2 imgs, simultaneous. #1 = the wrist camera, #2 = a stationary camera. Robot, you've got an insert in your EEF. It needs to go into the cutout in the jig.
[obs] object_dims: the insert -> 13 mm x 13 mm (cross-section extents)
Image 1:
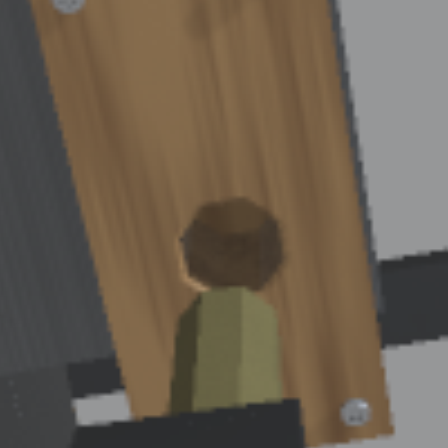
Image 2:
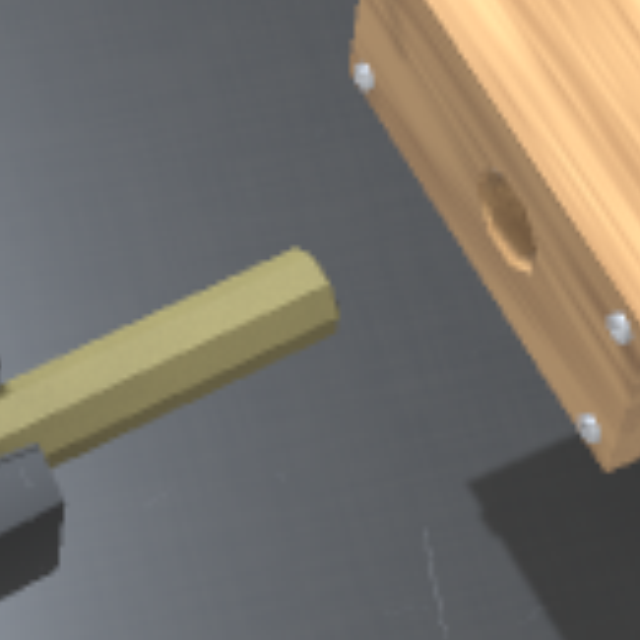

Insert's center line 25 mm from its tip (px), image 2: (170, 358)

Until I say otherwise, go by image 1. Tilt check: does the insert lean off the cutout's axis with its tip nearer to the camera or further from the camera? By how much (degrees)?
Nearer, 2 deg

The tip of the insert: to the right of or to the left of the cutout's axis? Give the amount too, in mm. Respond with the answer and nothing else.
Left, 0.4 mm
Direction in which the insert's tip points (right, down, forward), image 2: [0.86, -0.38, 0.34]
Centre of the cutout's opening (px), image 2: (506, 219)
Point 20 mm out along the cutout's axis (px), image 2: (391, 267)
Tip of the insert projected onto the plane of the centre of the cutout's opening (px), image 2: (501, 212)
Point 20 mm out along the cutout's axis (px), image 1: (232, 305)
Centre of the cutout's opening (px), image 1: (232, 251)
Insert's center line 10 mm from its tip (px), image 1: (227, 367)
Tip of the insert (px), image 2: (318, 289)
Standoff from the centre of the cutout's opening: 31.7 mm
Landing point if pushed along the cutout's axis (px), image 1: (229, 242)
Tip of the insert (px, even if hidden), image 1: (228, 331)
